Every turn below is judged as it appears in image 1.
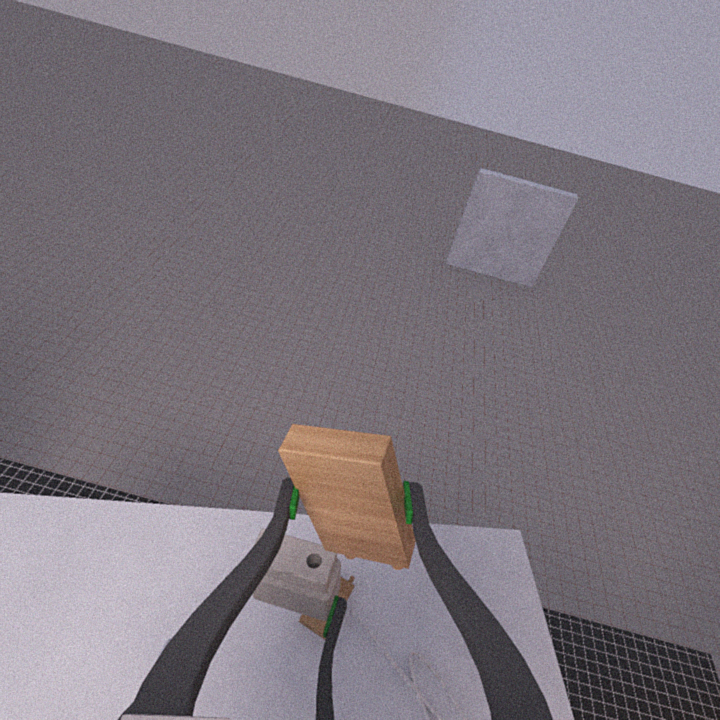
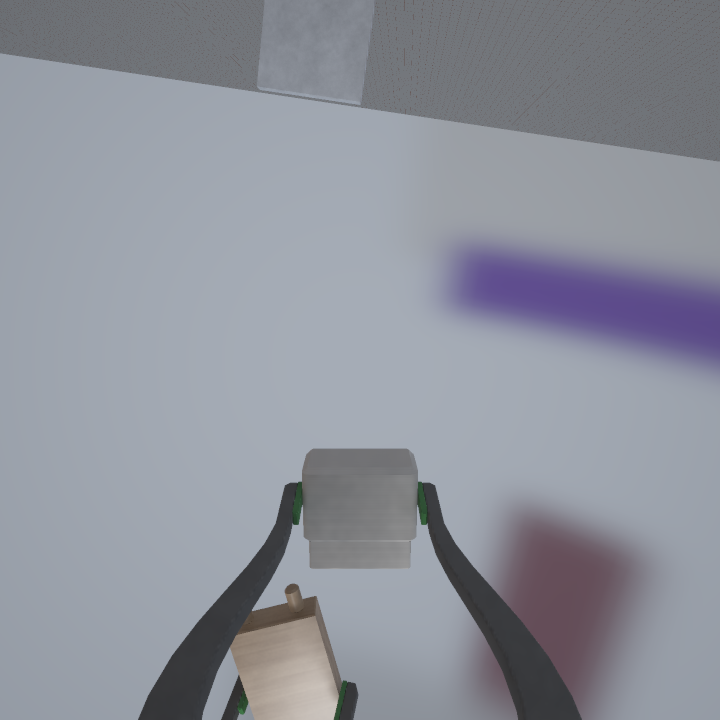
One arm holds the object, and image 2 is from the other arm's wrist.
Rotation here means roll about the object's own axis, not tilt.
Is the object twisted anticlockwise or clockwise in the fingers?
clockwise

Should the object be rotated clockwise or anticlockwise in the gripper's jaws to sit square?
anticlockwise
